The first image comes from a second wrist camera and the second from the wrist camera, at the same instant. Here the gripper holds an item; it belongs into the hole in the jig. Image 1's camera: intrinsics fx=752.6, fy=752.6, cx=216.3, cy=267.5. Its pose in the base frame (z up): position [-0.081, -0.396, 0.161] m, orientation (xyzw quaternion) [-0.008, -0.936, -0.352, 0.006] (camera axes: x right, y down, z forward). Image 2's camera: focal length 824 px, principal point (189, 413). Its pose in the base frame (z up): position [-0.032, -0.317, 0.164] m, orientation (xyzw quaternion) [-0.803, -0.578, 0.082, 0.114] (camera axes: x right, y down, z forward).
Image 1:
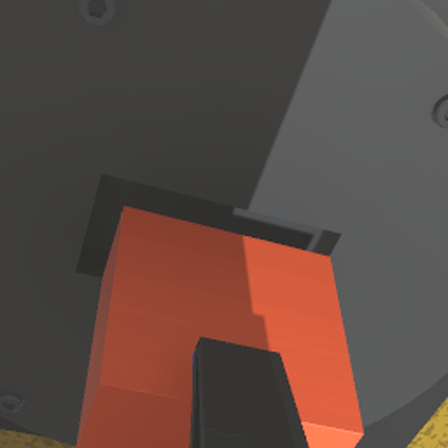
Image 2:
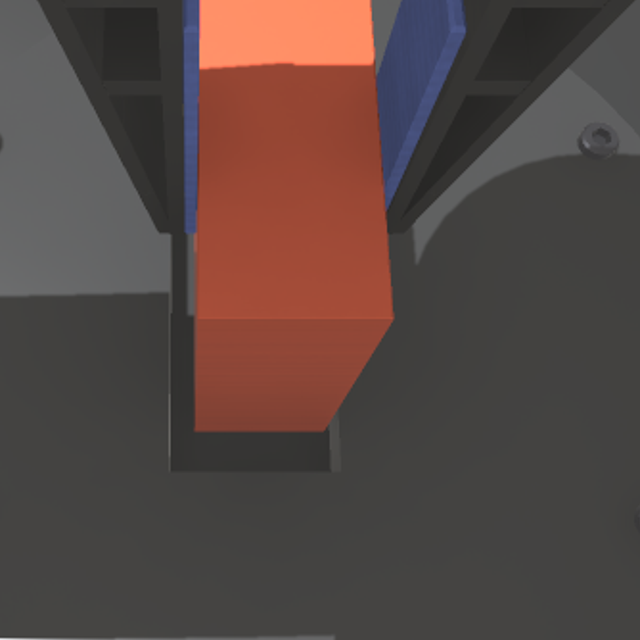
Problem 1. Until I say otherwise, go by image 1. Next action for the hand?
It's lined up and straight, so guide it straight in.
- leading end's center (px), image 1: (215, 266)
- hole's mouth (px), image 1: (206, 253)
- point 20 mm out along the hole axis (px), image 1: (206, 318)
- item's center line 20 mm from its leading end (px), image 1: (216, 333)
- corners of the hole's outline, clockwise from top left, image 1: (101, 173), (341, 233), (294, 320), (75, 272)
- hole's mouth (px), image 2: (251, 318)
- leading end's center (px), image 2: (256, 298)
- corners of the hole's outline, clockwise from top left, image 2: (170, 179), (326, 179), (341, 472), (168, 472)
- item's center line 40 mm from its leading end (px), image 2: (282, 160)
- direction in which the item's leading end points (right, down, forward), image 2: [0.00, 0.27, 0.96]
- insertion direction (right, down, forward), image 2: [0.00, 0.28, 0.96]
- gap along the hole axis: 3.0 mm
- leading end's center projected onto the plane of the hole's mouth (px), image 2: (254, 306)
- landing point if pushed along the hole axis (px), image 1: (215, 257)

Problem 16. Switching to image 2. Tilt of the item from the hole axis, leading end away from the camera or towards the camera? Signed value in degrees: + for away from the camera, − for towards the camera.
0.4
